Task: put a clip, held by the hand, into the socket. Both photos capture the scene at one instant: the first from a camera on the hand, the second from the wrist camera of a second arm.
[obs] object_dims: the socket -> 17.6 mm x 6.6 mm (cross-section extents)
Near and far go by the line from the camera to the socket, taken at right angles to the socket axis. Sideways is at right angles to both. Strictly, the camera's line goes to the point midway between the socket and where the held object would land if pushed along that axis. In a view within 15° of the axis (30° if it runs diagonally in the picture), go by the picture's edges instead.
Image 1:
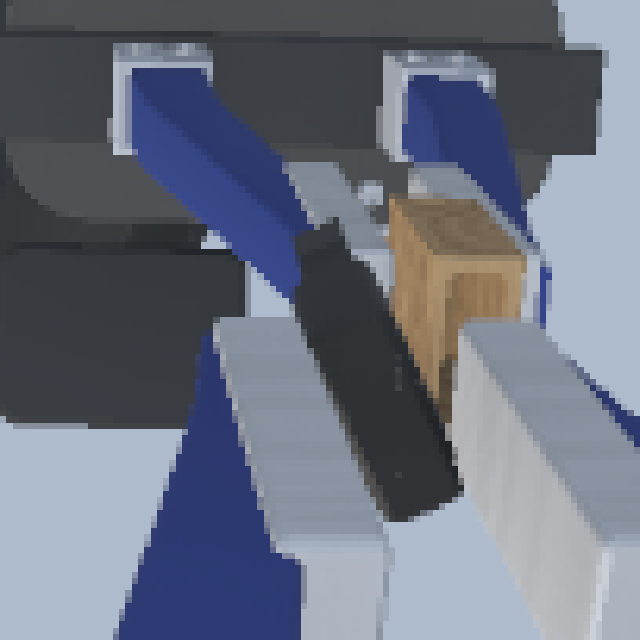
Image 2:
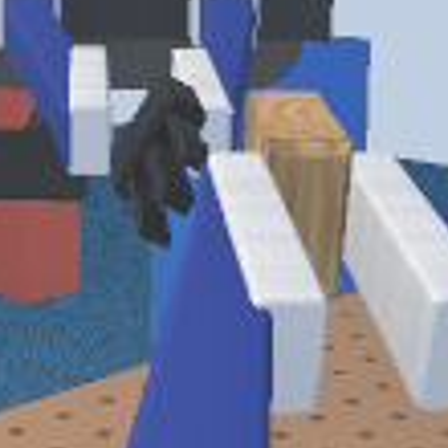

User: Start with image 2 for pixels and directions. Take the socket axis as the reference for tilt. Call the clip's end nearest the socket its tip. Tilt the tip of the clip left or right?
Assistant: Left

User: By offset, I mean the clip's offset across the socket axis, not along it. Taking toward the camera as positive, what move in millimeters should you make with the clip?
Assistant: 1.4 mm

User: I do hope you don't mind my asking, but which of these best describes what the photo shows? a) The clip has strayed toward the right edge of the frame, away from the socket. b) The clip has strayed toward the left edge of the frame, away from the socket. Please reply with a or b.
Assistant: b

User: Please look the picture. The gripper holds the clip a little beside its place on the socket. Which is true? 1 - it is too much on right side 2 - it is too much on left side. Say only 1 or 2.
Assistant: 2

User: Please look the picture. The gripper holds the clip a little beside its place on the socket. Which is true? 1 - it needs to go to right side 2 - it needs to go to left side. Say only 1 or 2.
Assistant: 1

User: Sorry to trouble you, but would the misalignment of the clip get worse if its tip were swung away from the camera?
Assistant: Yes

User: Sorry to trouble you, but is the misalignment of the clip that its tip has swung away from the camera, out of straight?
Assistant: Yes
